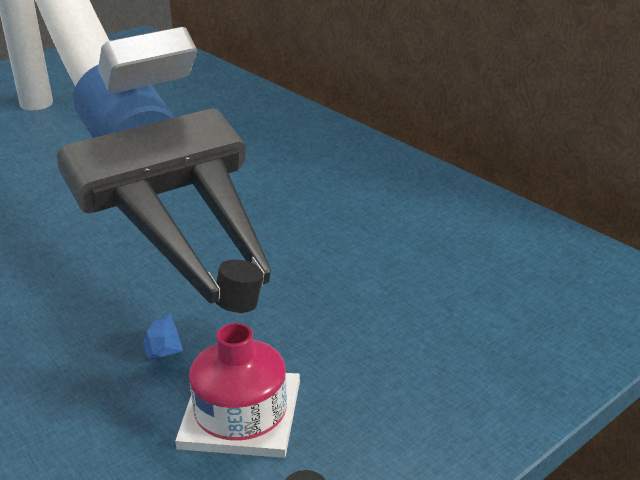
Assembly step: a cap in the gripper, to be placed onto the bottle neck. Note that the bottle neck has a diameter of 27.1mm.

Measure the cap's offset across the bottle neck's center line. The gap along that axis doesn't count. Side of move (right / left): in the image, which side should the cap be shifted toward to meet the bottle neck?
Left
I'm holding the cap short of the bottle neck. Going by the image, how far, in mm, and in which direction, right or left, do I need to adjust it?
3 mm, left
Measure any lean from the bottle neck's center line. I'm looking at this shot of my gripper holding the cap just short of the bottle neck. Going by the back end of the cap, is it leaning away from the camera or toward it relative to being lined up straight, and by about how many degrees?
Away from the camera, 4°
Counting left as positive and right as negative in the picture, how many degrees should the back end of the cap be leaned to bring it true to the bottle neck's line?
13°
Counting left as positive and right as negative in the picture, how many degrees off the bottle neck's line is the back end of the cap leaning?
-13°
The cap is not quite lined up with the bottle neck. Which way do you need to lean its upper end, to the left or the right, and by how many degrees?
To the left, 13°
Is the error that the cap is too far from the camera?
No
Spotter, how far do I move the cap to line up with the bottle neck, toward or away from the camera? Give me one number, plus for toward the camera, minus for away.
-5 mm
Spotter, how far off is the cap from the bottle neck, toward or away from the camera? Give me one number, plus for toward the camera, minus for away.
+5 mm
